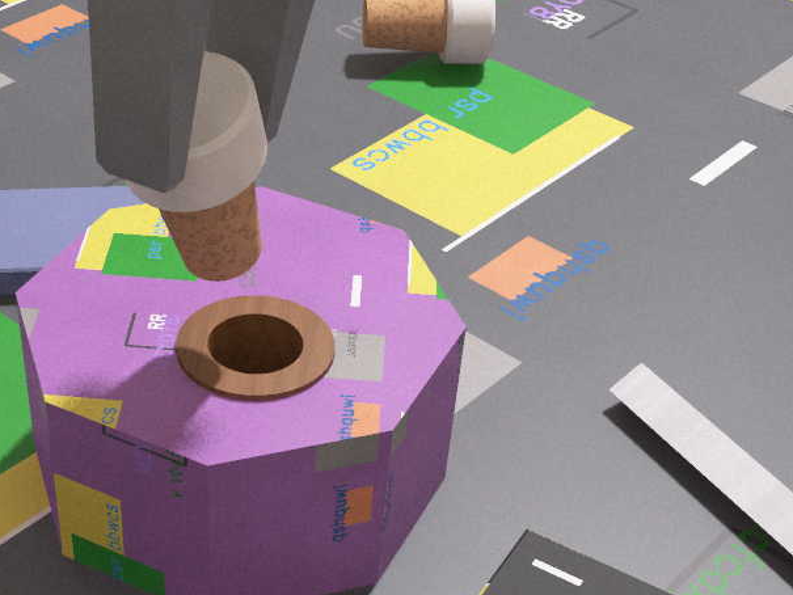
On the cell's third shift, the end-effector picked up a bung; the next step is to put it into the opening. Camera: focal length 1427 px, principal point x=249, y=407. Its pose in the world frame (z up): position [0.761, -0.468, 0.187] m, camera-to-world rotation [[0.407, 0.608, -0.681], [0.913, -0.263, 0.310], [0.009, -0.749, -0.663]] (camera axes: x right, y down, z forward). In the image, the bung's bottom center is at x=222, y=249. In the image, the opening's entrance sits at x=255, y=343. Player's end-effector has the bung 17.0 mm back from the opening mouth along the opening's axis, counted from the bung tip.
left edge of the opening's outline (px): x=207, y=342
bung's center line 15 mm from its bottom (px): x=203, y=186
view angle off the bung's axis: 41 deg
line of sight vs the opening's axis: 51 deg
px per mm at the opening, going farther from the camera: 3.8
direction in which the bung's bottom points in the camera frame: [0.17, 0.54, 0.82]
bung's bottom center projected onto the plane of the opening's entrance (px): x=222, y=332
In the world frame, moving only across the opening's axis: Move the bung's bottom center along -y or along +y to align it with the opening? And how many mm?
4 mm +y
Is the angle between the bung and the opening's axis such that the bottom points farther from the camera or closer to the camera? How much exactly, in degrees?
15 deg farther
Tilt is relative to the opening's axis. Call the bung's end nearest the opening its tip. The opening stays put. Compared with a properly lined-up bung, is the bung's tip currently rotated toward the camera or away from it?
The tip is rotated 15° away from the camera.
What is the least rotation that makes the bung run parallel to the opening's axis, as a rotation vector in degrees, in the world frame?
[-16, -9, 0]
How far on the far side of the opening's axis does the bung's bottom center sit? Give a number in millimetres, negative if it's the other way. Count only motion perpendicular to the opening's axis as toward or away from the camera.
3
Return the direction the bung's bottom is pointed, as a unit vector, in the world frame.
[-0.16, 0.27, -0.95]
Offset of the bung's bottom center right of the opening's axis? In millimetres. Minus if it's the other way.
-6
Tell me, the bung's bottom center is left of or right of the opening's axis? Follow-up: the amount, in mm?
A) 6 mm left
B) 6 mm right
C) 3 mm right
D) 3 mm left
A
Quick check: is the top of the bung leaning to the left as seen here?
Yes.
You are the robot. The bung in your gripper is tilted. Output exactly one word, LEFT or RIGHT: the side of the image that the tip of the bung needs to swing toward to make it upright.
LEFT
